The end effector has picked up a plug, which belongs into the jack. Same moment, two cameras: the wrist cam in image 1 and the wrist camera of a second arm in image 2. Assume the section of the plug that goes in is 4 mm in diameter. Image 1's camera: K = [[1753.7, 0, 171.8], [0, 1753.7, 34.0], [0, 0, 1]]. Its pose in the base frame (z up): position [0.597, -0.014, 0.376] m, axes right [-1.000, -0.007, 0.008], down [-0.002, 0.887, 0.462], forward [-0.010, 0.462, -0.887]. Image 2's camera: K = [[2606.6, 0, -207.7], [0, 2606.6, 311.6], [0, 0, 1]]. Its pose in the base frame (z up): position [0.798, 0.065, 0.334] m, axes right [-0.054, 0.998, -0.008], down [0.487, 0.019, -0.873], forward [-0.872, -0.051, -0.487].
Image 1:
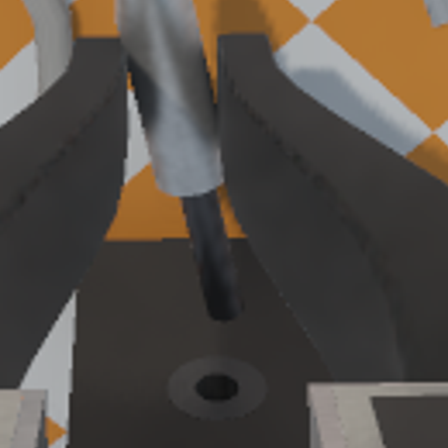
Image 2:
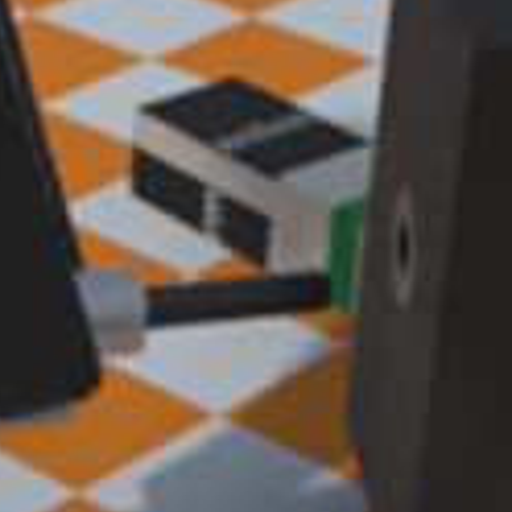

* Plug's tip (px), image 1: (226, 313)
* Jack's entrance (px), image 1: (217, 387)
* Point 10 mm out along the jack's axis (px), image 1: (216, 312)
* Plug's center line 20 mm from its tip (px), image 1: (189, 158)
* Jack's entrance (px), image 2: (403, 247)
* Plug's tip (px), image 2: (327, 289)
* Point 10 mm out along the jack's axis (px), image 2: (290, 246)
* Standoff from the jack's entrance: 6 mm
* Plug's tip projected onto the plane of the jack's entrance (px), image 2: (395, 290)
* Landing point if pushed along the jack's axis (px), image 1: (226, 358)
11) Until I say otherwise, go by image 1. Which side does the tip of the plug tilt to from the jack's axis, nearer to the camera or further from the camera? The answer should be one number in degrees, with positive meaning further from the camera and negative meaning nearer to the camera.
-1
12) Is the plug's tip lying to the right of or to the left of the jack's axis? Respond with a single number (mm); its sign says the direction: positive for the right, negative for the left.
1
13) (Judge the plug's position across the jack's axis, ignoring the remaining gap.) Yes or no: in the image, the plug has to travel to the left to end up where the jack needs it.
Yes
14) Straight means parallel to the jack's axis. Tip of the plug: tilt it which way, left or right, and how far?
11° to the left
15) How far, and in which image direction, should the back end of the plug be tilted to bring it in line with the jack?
11° to the right
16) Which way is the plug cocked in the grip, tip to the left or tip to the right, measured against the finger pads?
Right
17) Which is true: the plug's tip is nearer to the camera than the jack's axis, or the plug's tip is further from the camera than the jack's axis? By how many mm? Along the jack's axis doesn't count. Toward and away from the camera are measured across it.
Further, 5 mm
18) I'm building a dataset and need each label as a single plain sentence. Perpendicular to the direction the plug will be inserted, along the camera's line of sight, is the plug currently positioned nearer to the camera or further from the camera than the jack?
It is positioned further from the camera.
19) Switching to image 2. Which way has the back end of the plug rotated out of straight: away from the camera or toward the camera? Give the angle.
Toward the camera, 9°
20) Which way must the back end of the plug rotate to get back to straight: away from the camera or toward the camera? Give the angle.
Away from the camera, 9°
